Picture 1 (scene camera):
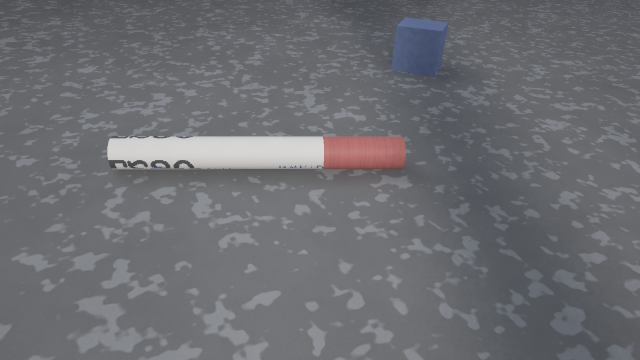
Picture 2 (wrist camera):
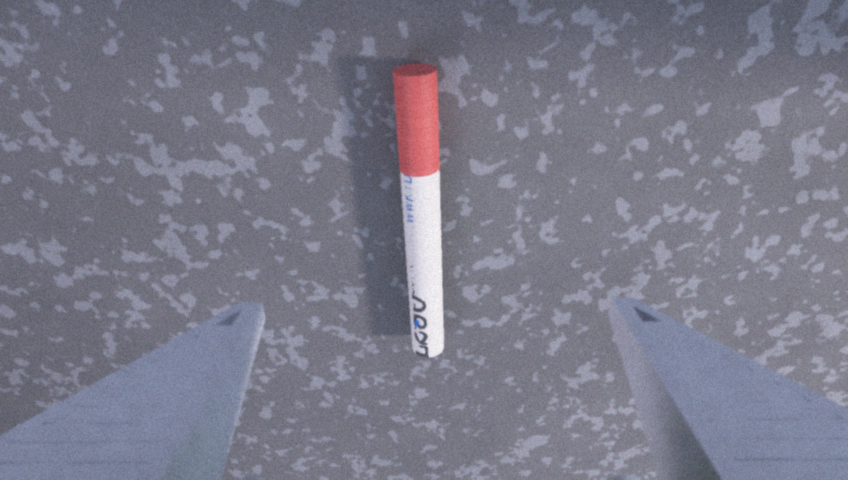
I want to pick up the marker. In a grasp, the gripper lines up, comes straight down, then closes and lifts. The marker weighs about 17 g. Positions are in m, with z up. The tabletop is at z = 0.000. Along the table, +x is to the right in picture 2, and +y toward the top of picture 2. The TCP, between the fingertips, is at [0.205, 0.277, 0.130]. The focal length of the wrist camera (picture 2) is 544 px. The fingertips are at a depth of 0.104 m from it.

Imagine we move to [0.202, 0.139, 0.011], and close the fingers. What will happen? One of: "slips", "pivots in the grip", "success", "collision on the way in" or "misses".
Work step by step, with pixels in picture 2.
Open fingertips: [360, 362] and [488, 361]
Their height above the table: 0.011 m
Way in: clear.
Between the pads: nothing. They close 0.006 m to the side of it.
Answer: misses

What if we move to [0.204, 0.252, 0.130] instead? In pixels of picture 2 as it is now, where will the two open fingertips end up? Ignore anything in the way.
[273, 396] and [579, 394]

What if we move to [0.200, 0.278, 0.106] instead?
[265, 232] and [555, 228]
